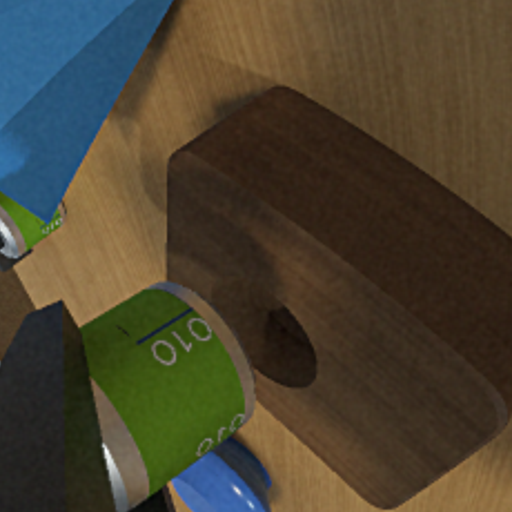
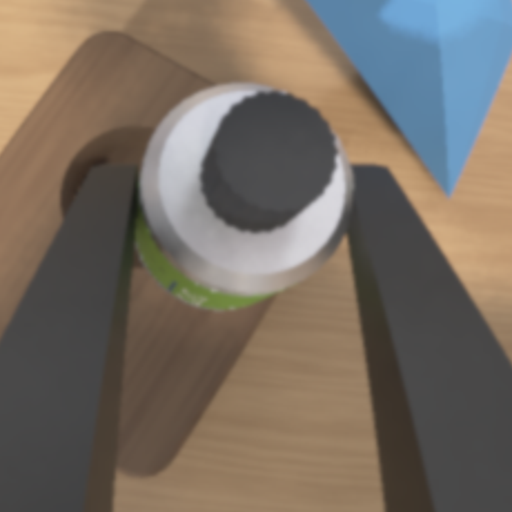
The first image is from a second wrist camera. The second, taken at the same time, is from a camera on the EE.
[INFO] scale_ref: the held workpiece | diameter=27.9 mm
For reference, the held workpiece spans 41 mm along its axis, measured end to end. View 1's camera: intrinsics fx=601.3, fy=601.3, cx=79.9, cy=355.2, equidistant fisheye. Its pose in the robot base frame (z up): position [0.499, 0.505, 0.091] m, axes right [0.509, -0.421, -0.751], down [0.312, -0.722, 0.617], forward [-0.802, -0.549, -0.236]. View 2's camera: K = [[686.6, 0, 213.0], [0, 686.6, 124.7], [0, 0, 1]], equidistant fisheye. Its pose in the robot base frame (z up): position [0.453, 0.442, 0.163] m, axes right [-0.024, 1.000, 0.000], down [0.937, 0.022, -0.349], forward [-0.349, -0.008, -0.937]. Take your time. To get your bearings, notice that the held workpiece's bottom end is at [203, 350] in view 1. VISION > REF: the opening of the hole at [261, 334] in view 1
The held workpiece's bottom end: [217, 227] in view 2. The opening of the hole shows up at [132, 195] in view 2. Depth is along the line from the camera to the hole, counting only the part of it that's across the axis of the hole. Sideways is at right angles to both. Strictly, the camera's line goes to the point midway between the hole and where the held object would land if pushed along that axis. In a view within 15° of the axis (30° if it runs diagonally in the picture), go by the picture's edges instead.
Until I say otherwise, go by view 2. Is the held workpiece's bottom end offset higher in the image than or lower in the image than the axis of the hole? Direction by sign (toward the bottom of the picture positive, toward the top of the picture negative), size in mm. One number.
10.7
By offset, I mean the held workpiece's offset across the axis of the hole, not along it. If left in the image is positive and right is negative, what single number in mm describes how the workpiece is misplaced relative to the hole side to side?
-16.7 mm
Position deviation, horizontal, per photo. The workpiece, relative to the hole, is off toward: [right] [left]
Right
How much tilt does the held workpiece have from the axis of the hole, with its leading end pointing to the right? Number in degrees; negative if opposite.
-9
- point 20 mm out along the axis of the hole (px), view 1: [196, 395]
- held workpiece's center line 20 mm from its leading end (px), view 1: [109, 413]
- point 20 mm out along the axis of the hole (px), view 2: [119, 166]
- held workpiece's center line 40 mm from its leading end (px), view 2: [274, 153]
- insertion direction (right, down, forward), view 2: [0.00, 0.35, 0.94]
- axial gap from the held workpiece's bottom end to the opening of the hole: 20.4 mm
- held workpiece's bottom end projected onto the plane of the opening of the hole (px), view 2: [216, 248]
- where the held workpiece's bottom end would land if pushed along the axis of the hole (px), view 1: [279, 281]
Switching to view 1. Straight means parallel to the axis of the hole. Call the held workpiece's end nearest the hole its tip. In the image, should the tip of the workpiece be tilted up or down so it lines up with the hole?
up
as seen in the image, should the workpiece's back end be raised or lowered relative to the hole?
it should be lowered.
